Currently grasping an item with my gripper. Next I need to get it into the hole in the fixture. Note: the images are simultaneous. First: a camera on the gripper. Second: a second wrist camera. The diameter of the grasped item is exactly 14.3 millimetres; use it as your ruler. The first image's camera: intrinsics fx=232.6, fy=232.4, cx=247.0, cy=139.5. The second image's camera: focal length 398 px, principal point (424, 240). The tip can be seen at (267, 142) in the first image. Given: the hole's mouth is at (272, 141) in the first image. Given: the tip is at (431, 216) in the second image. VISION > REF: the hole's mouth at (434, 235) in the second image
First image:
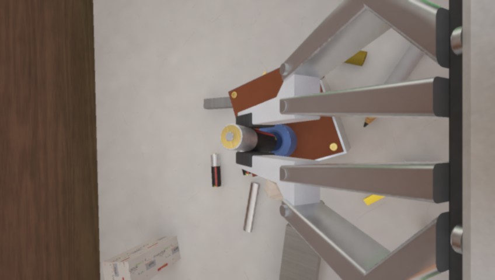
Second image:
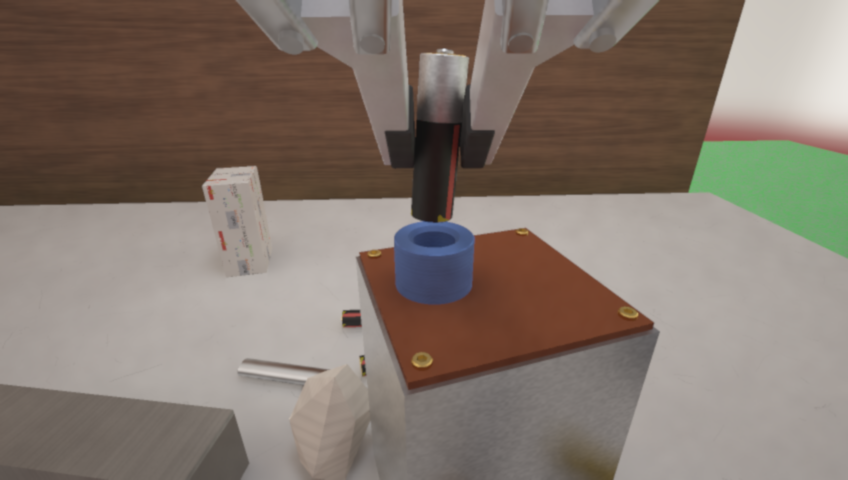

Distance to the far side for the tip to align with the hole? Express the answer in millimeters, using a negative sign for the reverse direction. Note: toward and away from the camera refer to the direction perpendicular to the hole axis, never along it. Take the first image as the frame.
-0.9

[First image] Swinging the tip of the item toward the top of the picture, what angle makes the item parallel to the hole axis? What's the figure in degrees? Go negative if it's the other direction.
4

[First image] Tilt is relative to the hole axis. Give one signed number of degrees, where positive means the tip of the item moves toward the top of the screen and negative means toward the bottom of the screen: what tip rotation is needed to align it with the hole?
4

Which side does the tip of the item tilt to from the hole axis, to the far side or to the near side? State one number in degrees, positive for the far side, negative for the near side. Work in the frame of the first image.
-3

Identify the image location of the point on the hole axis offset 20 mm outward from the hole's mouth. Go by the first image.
(262, 141)

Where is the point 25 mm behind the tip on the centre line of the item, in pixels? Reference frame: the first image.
(251, 140)

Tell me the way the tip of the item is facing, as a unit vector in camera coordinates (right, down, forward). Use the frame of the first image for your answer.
[0.48, 0.07, 0.88]

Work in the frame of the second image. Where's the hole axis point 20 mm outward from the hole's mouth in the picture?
(434, 180)

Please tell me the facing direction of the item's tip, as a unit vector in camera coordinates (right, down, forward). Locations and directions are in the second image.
[-0.07, 0.92, 0.38]

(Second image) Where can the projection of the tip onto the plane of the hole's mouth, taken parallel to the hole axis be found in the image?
(431, 234)

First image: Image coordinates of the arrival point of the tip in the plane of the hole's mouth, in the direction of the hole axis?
(271, 142)
